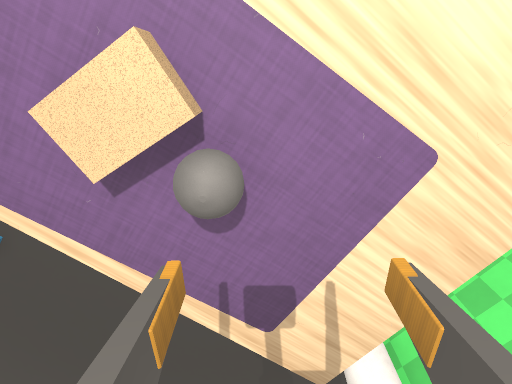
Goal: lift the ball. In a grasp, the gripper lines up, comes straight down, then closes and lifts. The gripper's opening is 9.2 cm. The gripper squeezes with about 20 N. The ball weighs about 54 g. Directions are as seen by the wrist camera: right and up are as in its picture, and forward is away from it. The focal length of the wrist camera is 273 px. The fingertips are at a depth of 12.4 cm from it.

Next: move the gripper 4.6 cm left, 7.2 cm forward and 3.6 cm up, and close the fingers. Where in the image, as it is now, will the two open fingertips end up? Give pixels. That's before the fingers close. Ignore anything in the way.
(146, 196) and (274, 193)

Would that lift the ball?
No

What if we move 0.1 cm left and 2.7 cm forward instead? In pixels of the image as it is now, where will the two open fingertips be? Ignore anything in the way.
(194, 262) and (361, 260)

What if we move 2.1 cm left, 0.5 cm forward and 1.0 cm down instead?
(142, 294) and (338, 292)

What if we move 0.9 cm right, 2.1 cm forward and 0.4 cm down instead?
(211, 272) and (385, 270)

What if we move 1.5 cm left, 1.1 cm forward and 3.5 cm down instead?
(158, 339) and (344, 338)

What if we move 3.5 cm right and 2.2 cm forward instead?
(258, 264) and (432, 262)

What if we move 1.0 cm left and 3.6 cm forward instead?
(183, 258) and (340, 256)

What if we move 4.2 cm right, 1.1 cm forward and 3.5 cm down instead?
(274, 339) and (461, 338)
